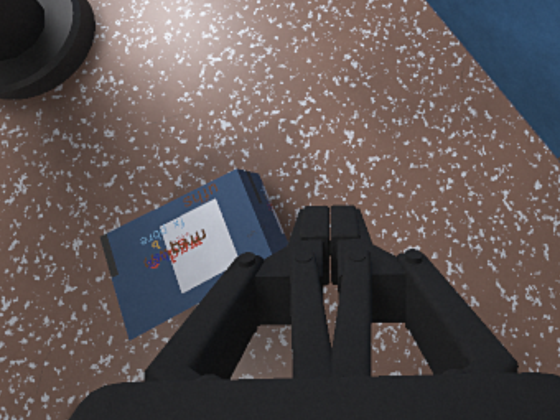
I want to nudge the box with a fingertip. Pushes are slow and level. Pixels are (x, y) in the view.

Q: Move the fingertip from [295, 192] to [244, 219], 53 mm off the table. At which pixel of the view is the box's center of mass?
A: [207, 240]

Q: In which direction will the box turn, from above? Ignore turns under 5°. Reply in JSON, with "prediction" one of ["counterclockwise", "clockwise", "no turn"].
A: {"prediction": "no turn"}
